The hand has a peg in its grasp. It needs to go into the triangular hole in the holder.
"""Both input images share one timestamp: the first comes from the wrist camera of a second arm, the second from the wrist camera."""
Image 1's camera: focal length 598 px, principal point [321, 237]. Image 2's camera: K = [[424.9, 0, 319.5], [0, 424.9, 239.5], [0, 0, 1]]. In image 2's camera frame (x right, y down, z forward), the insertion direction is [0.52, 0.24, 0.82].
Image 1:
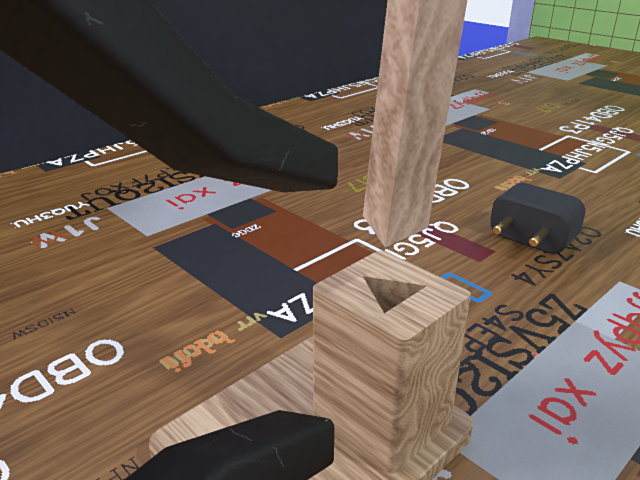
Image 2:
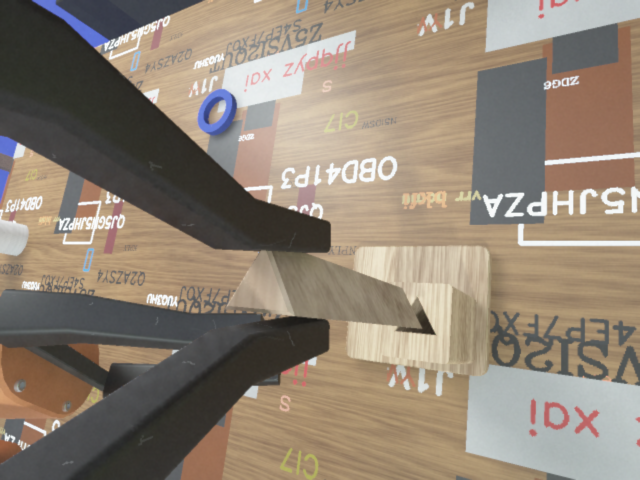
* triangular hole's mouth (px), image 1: [391, 290]
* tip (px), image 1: [391, 232]
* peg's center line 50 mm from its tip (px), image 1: [418, 45]
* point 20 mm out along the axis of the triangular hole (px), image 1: [395, 229]
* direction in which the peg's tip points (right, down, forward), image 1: [-0.07, 0.88, 0.47]
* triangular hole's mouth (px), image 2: [415, 320]
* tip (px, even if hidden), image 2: [401, 313]
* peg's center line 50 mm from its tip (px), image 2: [354, 304]
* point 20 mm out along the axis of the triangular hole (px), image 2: [400, 316]
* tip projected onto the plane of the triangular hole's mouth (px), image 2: [415, 317]
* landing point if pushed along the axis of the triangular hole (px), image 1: [387, 288]

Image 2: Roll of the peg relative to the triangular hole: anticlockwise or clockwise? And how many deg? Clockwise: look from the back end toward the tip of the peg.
0.0°

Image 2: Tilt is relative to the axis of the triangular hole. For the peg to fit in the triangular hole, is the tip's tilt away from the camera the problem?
Yes

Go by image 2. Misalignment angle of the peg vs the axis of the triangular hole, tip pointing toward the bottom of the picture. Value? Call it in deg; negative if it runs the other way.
-1.2

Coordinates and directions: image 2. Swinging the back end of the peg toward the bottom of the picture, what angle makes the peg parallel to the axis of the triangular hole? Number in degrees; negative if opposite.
-1.2

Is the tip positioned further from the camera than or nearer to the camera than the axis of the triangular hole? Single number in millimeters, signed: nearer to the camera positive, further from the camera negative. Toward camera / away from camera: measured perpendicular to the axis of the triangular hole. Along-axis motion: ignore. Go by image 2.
0

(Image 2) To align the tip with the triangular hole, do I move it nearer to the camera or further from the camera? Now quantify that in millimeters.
0 mm
